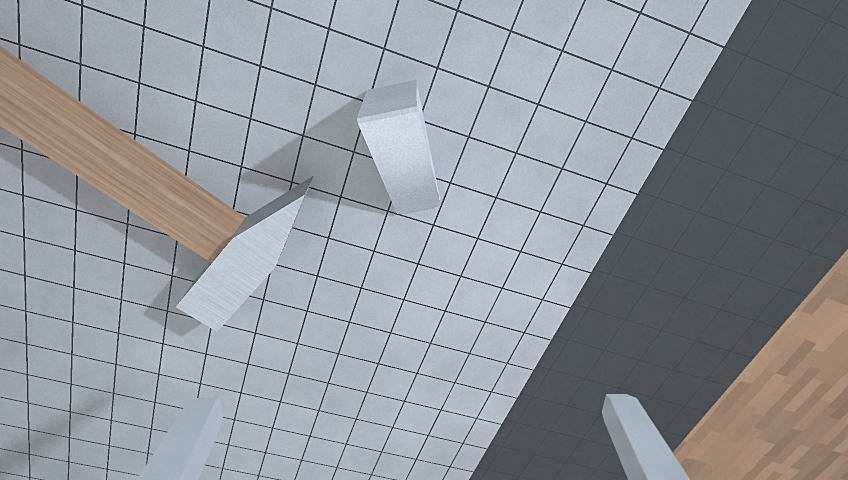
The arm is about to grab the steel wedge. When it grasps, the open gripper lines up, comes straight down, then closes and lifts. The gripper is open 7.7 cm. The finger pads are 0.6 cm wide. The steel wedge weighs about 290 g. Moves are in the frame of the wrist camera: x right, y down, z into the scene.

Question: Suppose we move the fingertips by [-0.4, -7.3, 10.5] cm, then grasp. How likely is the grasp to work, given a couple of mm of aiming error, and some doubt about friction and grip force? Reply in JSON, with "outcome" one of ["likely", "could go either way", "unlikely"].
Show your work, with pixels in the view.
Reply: Open fingertips: [314, 142] and [502, 142]
Their height above the table: 3.4 cm
Way in: clear.
The fingers overlap it by 0.8 cm from their tips.
Width at the pads: 2.3 cm
Once gripped, the pads press on it about 5° from head-on.
Weight: about 290 g
Center of mass: [401, 142], 0.6 cm horizontally from the middle of where it's gripped
The pads can hold that.
Answer: {"outcome": "likely"}

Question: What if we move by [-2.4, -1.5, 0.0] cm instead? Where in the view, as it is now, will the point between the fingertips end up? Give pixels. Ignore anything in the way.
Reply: [292, 331]

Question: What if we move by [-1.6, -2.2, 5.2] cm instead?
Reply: [365, 278]

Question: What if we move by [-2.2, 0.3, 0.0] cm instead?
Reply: [302, 417]

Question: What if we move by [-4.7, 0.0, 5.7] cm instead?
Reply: [268, 345]

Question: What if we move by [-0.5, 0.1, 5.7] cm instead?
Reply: [400, 347]

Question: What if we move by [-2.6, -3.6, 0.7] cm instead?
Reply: [293, 226]

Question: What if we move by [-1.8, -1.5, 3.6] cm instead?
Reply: [350, 306]
